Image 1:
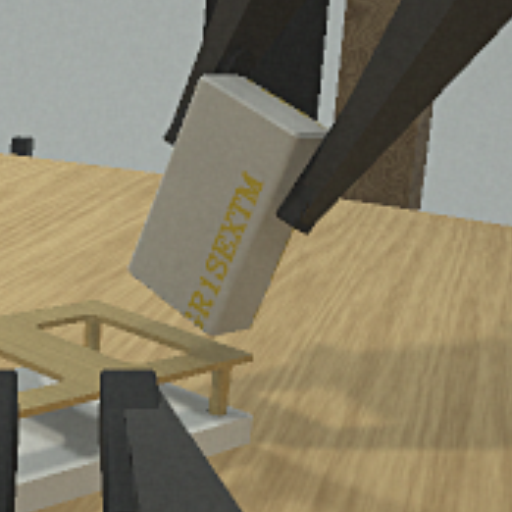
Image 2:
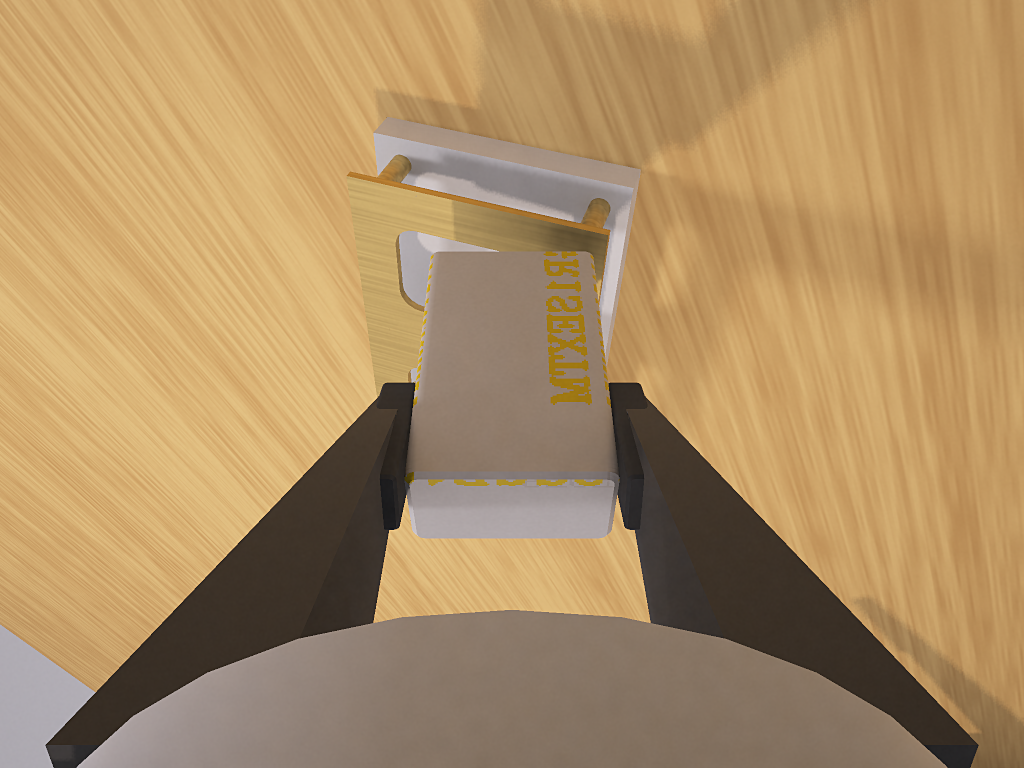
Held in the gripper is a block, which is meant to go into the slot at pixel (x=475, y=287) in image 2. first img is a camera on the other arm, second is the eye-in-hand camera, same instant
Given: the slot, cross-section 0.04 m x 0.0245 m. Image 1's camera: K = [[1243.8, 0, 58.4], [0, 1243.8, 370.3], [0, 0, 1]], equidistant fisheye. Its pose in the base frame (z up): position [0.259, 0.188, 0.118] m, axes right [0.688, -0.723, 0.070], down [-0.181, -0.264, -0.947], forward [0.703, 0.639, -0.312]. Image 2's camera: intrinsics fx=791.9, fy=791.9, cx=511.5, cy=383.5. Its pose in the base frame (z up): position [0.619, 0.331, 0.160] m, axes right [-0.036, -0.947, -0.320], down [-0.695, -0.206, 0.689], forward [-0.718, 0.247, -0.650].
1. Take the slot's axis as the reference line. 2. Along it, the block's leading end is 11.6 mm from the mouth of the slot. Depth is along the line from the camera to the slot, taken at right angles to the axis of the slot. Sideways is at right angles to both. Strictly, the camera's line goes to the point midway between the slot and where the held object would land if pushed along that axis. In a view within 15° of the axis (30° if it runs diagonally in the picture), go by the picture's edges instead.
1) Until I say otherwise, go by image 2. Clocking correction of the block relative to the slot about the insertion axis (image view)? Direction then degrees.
CW 2 deg
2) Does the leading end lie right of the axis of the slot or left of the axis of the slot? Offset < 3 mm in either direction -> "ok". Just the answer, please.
Right
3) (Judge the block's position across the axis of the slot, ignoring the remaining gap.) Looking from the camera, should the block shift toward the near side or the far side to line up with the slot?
Far side
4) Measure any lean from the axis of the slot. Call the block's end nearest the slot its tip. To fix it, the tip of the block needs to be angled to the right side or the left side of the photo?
It needs to be angled to the right side.
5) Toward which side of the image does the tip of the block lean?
Left
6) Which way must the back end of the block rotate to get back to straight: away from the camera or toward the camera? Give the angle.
Away from the camera, 8°
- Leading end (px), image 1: [187, 300]
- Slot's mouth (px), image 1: [112, 337]
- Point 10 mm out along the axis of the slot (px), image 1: [115, 301]
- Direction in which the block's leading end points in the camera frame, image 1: [-0.30, 0.81, 0.50]
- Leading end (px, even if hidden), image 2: [512, 283]
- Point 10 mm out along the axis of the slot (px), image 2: [460, 314]
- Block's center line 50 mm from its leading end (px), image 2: [512, 471]
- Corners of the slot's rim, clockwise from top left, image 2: [393, 226], [560, 265], [552, 345], [401, 306]
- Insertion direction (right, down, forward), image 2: [0.32, -0.69, 0.65]
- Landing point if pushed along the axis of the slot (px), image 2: [528, 251]
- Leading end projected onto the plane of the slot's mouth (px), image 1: [183, 342]
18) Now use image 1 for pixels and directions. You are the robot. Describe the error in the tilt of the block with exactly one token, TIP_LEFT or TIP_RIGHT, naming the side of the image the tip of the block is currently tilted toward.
TIP_LEFT
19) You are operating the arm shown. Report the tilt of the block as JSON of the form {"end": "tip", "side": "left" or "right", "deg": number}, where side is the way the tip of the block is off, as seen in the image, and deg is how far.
{"end": "tip", "side": "left", "deg": 15}
